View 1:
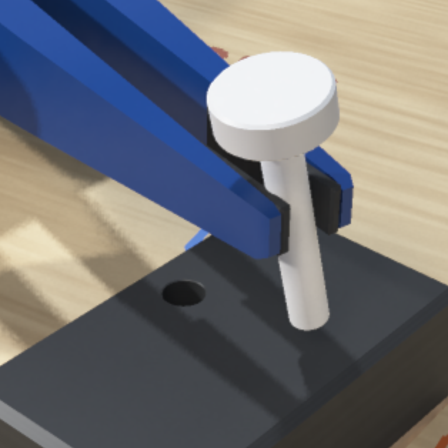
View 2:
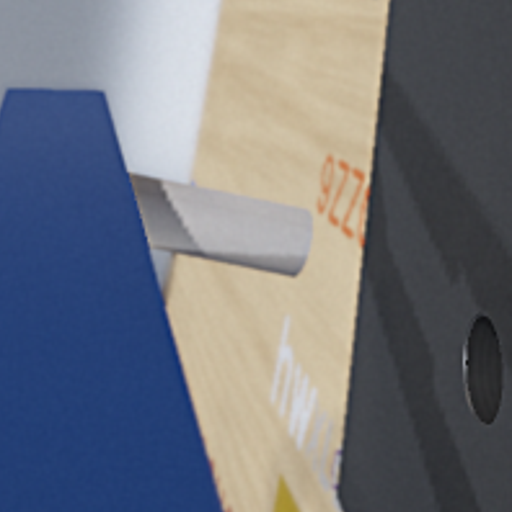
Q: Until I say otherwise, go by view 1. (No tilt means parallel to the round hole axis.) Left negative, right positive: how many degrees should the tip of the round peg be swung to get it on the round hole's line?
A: -10°
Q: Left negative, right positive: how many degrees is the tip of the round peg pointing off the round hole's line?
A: 10°
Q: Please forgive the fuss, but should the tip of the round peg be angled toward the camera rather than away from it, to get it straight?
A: Yes
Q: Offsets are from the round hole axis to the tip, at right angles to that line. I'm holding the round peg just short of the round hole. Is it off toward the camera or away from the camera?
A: It's off toward the camera.
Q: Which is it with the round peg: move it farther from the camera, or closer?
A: Move it farther from the camera, 16.0 mm.
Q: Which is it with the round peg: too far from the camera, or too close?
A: Too close to the camera, 16.0 mm.
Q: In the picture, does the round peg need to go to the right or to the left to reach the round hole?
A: It needs to go to the left.
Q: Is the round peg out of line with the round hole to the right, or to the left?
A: right
